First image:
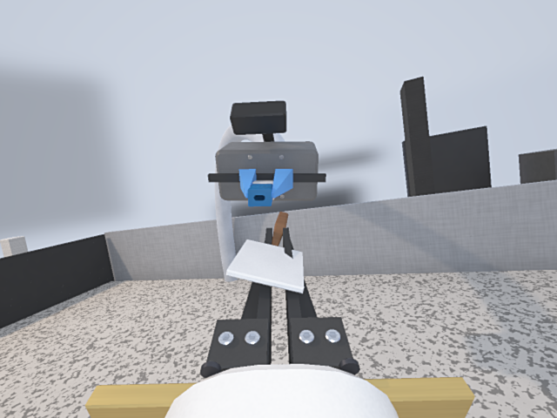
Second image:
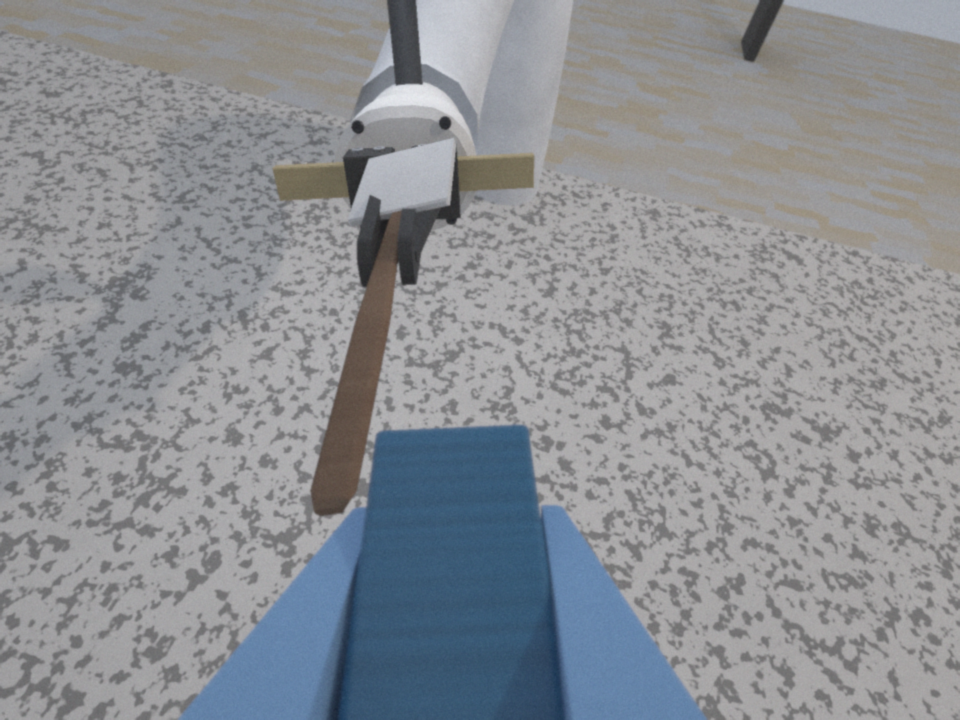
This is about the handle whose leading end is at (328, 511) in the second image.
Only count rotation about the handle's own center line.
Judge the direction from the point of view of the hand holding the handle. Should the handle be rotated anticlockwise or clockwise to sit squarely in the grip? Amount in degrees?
anticlockwise, 13 degrees
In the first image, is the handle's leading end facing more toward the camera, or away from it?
away
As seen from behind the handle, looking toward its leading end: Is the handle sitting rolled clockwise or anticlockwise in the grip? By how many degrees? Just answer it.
clockwise, 13 degrees
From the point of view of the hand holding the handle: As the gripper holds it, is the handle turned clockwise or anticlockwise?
clockwise
